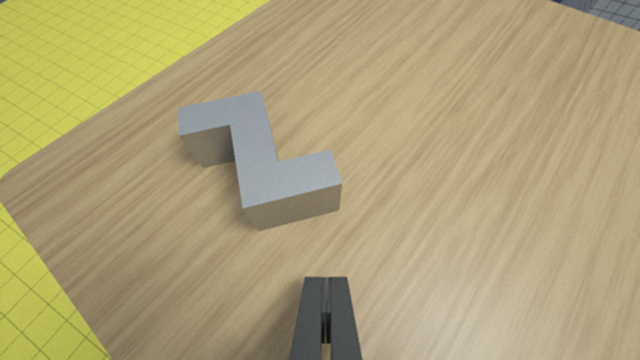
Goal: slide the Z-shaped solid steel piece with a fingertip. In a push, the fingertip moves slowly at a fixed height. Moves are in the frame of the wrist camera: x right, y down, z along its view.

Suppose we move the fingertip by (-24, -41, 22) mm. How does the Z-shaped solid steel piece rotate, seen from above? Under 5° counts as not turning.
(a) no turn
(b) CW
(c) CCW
a
